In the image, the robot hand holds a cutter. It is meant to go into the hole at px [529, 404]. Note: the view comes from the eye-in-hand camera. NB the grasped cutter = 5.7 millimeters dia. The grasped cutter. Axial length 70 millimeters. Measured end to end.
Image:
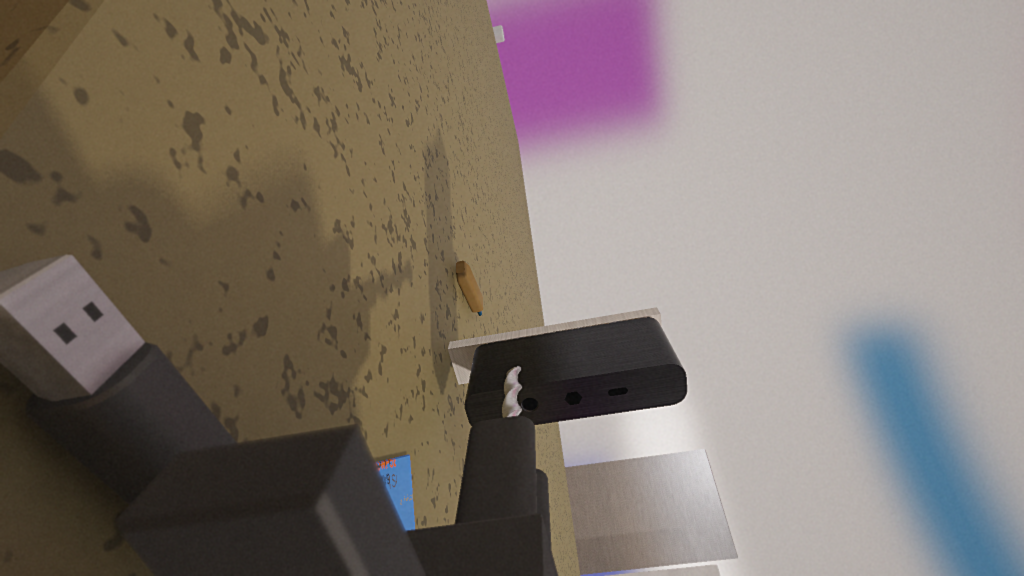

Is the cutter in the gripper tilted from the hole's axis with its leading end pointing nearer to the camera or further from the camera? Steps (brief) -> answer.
Leading end at (513, 371)
20 mm back along its center line: (512, 399)
If it were straight, that would be at (511, 410)
The difference has a component of 10.2 px nearer to the camera
At about 2.7 px/mm, that's 10.2 / 2.7 = 3.8 mm
Its rear end leans asin(3.8 / 20) = 11° that way, so its leading end points further from the camera
=> further
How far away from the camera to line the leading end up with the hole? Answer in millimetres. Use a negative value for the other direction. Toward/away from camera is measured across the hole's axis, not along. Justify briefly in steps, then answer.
Leading end at (513, 371), hole at (529, 404)
Gap along the axis ≈ 12.3 mm
Pushed straight in, it lands at (514, 351)
Its miss has a component of 52.5 px nearer to the camera
Scale that way ≈ 2.22 px/mm
Offset = 52.5 / 2.22 = 23.6 mm
=> 23.6
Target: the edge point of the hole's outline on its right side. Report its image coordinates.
(537, 405)
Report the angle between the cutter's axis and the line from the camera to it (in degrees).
24
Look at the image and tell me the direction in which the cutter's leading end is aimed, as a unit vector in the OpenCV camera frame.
[0.02, -0.24, 0.97]
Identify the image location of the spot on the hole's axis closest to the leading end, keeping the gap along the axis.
(530, 426)
